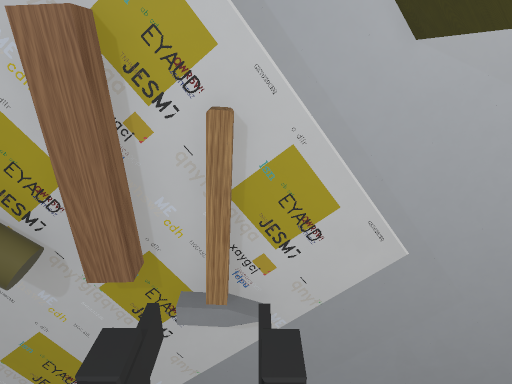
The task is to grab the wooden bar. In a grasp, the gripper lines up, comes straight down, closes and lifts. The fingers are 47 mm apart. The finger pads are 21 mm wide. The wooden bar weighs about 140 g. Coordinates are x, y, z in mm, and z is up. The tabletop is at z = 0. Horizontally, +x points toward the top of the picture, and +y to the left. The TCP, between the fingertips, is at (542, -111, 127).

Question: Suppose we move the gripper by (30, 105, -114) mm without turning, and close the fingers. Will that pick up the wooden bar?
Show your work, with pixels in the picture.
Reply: Open fingertips: (65, 178) and (125, 178)
Their height above the table: 12 mm
Way in: clear.
The fingers overlap it by 16 mm from their tips.
Width at the pads: 39 mm
Once gripped, the pads press on it head-on.
Weight: about 140 g
Center of mass: (89, 161), 15 mm horizontally from the middle of where it's gripped
The pads can hold that.
Answer: Yes.

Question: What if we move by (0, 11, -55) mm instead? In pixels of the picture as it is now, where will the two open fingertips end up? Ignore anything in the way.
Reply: (168, 253) and (240, 253)

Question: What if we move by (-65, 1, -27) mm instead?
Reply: (183, 364) and (256, 364)
